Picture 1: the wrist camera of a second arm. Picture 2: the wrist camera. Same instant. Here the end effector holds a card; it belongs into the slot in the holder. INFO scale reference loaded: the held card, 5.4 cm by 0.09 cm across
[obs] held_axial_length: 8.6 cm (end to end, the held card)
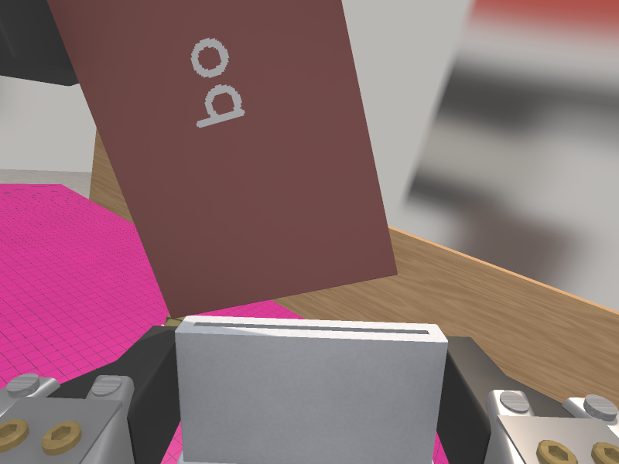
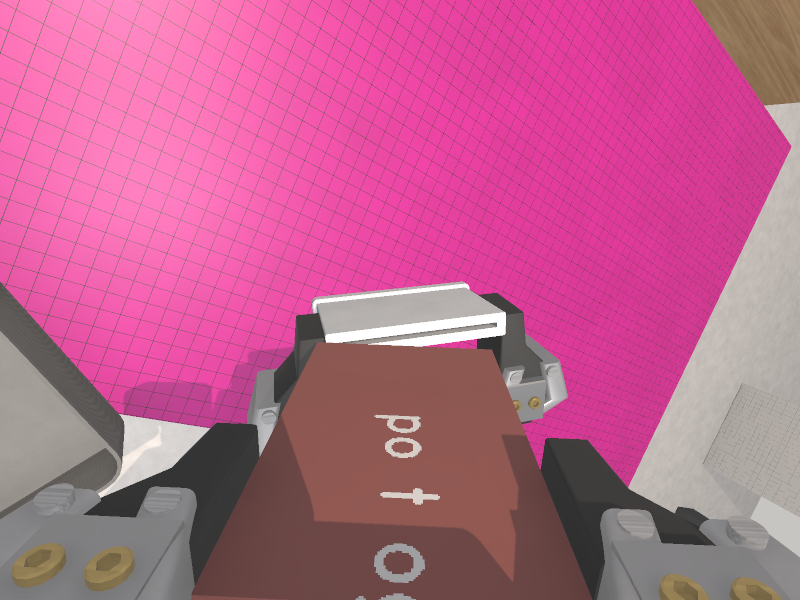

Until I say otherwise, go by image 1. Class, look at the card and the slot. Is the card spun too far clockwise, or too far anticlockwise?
clockwise

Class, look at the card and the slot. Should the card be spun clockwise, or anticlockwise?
anticlockwise

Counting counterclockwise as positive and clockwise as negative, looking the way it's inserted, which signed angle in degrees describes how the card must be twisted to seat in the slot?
4°

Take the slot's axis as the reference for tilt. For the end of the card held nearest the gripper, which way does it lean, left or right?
left

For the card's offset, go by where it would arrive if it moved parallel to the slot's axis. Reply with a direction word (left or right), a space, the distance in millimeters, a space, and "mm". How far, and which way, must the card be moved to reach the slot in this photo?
right 7 mm

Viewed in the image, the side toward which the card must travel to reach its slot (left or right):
Right

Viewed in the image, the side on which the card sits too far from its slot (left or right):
Left
